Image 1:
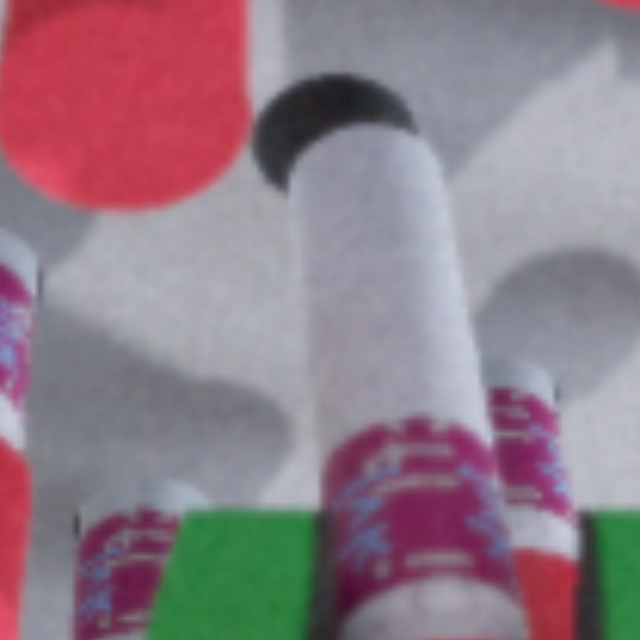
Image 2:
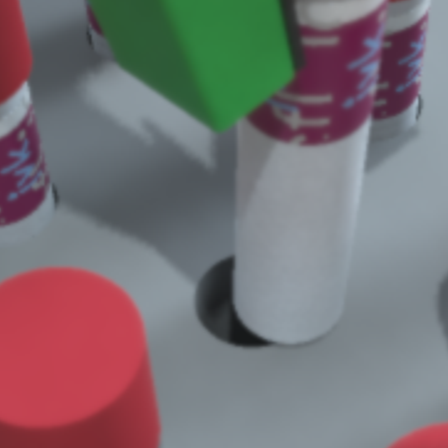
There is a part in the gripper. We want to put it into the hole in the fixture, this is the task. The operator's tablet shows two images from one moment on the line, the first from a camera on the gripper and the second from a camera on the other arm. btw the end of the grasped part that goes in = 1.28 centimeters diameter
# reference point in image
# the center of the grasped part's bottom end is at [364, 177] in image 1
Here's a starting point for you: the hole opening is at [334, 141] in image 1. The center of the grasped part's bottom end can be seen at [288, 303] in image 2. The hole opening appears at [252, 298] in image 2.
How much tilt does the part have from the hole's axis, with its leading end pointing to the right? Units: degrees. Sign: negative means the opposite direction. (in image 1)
-2
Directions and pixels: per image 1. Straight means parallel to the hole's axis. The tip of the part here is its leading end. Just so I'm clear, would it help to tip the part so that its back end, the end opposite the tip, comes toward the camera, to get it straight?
Yes
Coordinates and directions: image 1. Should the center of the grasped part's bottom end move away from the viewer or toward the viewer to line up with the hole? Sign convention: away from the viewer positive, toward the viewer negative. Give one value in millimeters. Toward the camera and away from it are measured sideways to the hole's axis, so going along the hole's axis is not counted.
-4
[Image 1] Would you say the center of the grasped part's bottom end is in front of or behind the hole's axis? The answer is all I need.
behind
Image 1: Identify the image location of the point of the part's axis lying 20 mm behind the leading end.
[388, 344]
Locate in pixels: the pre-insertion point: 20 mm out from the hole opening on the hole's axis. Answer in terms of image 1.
[345, 303]
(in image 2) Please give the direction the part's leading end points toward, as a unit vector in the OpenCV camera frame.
[0.00, 0.58, 0.82]
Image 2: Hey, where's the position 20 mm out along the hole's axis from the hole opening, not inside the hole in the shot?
[247, 187]
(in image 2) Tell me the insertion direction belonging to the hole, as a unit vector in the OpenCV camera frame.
[0.05, 0.57, 0.82]
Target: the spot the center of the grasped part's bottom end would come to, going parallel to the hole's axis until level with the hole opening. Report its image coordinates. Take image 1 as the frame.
[364, 173]
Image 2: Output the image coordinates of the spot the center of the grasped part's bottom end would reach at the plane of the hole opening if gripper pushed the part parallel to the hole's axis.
[288, 305]
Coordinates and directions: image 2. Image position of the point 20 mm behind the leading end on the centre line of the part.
[297, 190]
